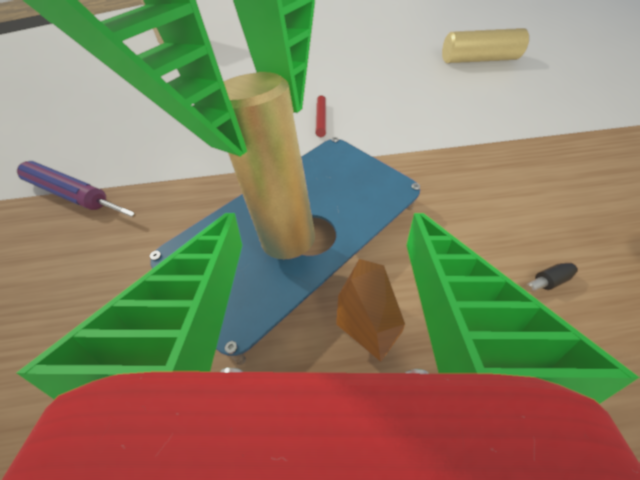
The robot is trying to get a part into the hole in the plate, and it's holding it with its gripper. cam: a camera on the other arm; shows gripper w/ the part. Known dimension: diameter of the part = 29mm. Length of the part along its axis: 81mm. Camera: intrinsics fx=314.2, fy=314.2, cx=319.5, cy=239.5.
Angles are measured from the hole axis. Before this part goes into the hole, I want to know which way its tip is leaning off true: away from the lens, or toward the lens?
Toward the lens

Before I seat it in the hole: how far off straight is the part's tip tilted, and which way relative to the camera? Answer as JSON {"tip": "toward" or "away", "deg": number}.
{"tip": "toward", "deg": 8}

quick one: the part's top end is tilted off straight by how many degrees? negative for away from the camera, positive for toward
-8°

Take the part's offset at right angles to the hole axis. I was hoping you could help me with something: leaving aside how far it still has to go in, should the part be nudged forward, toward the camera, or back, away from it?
back

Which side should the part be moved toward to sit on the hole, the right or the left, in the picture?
right

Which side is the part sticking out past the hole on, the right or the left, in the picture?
left

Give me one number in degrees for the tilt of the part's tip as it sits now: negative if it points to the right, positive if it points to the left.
-5°

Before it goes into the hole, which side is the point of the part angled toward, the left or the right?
It's angled toward the right.
